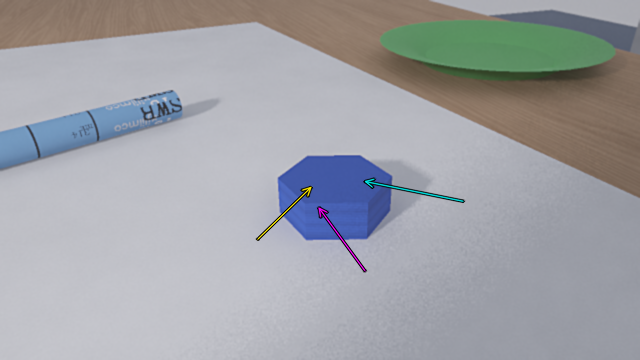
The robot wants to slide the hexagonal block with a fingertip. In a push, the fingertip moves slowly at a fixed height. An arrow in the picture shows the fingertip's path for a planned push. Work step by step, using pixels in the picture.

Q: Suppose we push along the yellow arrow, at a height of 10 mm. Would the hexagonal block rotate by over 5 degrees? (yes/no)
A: Center of mass: [334, 194]
Path: [257, 239] to [310, 187]
Looking along the push, its line passes 9 mm left of the center of mass.
Pushing on the left turns it clockwise.
Answer: yes
